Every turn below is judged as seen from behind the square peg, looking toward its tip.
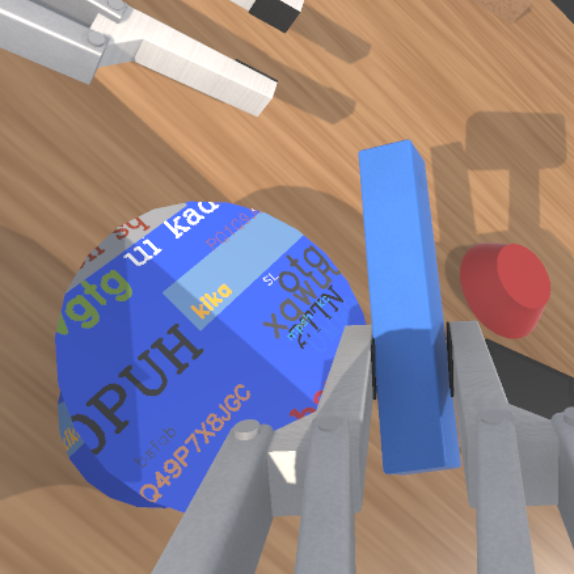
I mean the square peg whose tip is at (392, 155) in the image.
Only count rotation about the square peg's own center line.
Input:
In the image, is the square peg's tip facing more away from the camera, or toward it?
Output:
away

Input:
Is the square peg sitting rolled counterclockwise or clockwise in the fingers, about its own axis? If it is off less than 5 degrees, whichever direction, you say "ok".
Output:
counterclockwise

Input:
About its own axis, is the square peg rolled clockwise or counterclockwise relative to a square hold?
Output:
counterclockwise
